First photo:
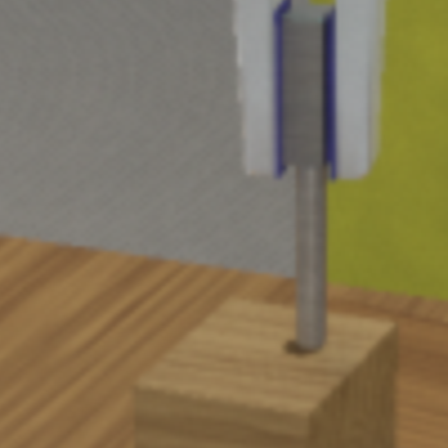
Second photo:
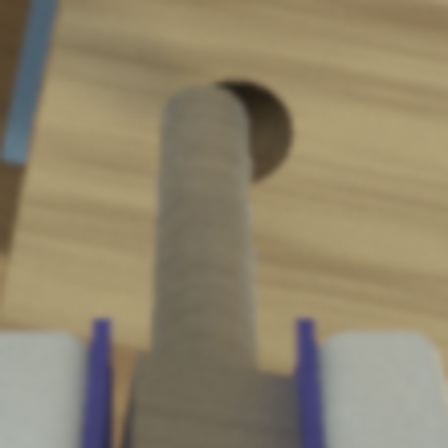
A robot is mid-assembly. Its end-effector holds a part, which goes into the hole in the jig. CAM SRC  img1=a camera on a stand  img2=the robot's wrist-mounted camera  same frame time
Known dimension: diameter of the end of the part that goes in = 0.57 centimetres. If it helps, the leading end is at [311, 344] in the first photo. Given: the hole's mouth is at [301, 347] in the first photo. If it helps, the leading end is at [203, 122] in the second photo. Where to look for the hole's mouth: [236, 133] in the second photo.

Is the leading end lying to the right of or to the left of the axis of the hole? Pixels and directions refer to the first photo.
Right
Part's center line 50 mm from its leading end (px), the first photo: [310, 92]
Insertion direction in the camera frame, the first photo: [0.09, 0.84, 0.53]
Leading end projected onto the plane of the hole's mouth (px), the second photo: [203, 113]
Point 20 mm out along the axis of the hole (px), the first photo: [301, 249]
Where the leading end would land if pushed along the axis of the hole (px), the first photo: [311, 350]
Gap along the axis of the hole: 1.4 mm
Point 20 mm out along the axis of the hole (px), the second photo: [240, 278]

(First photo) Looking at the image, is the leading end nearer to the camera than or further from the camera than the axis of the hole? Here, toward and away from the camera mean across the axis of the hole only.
Nearer

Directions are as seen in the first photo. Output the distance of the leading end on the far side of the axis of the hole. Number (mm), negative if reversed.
-1.8
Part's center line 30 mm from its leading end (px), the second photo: [203, 357]
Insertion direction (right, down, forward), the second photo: [0.00, -0.27, 0.96]

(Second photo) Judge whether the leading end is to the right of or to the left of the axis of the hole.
Left

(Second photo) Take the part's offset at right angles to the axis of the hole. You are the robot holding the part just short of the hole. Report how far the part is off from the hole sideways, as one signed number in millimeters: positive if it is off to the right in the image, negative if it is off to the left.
-2.1 mm
